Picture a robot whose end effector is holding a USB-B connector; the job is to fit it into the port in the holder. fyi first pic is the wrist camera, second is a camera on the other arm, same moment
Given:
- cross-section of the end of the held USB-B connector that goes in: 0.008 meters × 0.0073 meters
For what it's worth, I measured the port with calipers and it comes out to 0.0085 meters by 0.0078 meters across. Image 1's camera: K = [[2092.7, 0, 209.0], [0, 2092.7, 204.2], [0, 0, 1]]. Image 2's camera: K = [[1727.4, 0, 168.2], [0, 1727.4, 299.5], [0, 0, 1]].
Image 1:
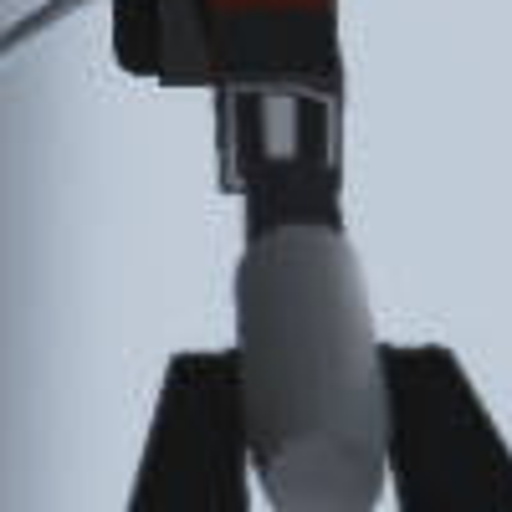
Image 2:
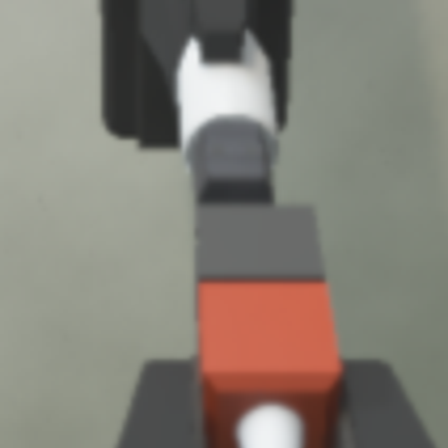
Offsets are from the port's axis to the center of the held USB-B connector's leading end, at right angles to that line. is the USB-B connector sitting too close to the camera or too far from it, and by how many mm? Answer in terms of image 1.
too far from the camera, 1.4 mm

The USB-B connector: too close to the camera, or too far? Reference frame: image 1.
Too far

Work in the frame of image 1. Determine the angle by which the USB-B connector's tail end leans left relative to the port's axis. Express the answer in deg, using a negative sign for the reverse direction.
0
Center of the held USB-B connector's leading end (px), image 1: (289, 198)
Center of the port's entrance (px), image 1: (281, 134)
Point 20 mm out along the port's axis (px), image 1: (297, 261)
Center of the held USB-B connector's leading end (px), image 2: (235, 208)
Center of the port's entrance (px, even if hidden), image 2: (253, 251)
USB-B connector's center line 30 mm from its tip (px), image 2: (224, 80)
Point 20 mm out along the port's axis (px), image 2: (244, 154)
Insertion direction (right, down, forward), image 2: [0.01, 0.54, -0.84]
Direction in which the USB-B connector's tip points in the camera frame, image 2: [0.01, 0.54, -0.84]
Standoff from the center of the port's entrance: 8.1 mm
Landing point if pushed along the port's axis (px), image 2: (239, 250)
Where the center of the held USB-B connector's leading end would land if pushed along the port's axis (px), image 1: (283, 149)
